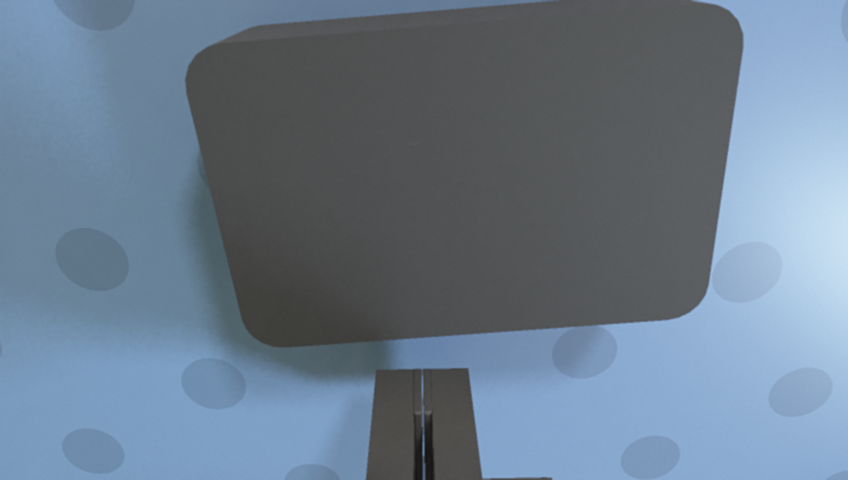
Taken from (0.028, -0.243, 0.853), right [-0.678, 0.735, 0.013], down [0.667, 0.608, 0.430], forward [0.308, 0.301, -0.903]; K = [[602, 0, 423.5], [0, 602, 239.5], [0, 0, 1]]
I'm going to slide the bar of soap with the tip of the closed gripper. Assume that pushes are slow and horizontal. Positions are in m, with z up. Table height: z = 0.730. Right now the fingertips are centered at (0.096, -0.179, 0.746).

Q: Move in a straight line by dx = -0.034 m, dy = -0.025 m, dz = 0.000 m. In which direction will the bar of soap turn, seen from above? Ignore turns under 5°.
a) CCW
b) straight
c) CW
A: b

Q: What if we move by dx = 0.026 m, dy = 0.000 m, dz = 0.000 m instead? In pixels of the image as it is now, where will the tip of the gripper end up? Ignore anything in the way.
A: (348, 472)

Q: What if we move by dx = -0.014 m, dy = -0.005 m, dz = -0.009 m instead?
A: (446, 337)

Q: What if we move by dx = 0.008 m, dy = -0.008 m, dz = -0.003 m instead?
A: (376, 402)
